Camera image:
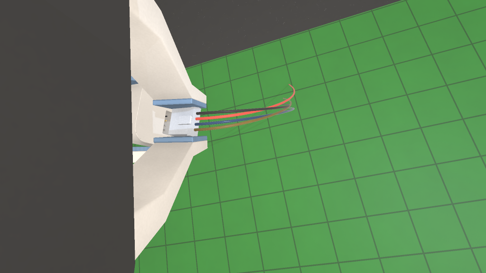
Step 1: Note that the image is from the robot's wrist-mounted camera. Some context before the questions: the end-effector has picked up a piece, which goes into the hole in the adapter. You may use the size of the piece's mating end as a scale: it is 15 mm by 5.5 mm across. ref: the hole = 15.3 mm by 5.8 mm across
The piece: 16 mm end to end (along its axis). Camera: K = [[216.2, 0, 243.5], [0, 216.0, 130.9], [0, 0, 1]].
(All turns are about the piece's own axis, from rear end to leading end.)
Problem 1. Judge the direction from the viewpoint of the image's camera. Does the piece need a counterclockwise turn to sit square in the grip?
Yes
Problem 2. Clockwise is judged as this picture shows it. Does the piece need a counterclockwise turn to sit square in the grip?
Yes
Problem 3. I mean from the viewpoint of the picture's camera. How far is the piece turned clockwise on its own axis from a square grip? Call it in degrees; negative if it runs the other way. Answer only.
14
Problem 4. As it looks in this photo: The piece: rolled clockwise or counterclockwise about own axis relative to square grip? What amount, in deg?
Clockwise, 14°
